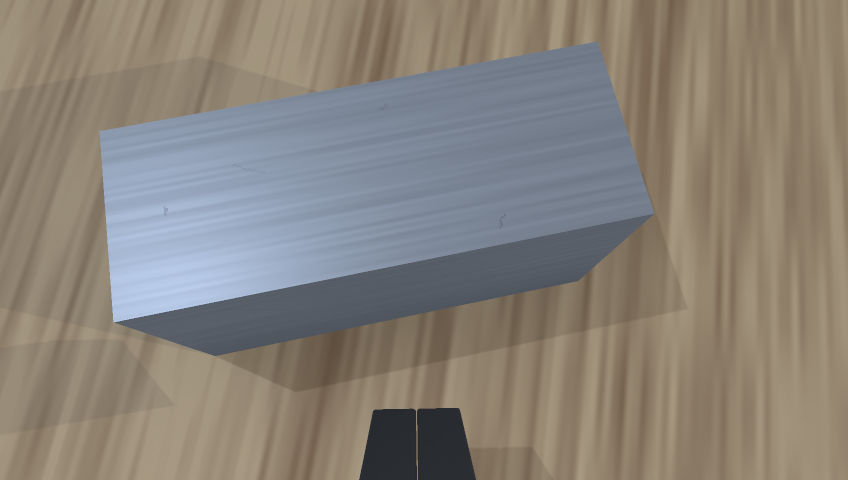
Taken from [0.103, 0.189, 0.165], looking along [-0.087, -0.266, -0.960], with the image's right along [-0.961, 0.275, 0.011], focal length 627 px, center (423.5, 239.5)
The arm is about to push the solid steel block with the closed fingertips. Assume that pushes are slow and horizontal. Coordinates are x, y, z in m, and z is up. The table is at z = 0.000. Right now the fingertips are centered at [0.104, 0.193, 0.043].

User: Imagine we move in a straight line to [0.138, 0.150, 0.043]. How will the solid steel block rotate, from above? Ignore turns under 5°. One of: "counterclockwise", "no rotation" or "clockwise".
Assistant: clockwise
